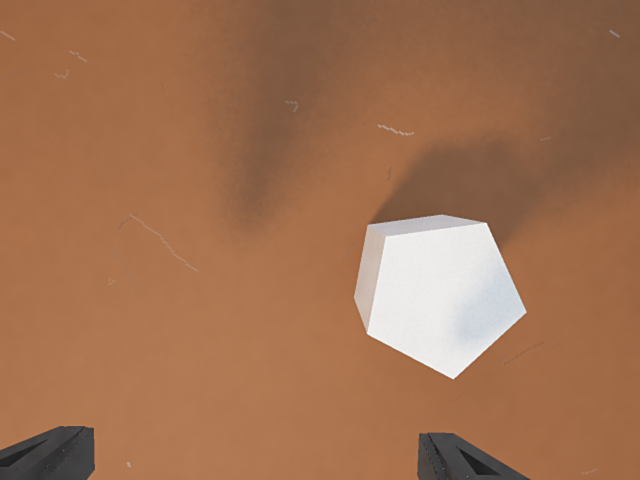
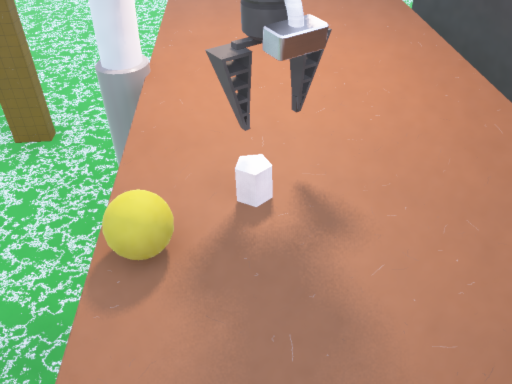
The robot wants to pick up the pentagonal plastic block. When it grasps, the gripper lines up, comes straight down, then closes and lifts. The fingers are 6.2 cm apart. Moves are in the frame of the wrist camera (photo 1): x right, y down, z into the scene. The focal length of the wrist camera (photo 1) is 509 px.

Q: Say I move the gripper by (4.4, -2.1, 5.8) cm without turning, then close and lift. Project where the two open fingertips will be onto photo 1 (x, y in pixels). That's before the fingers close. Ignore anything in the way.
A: (322, 303) and (525, 307)

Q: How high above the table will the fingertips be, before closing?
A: 1.4 cm

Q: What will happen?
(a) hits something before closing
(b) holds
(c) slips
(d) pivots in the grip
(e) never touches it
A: b
